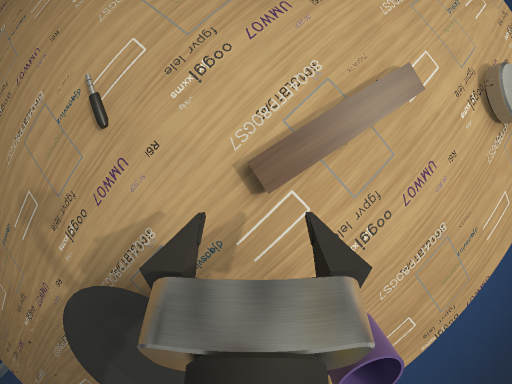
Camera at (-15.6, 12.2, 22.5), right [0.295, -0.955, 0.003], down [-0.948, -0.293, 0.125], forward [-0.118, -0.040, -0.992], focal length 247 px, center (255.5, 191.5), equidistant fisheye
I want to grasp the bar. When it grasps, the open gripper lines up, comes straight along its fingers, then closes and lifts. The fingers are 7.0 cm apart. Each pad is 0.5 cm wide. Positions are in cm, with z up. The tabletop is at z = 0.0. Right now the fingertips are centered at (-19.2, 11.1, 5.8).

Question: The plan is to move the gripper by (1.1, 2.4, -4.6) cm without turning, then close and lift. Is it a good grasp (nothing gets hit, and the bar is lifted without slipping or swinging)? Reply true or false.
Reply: false
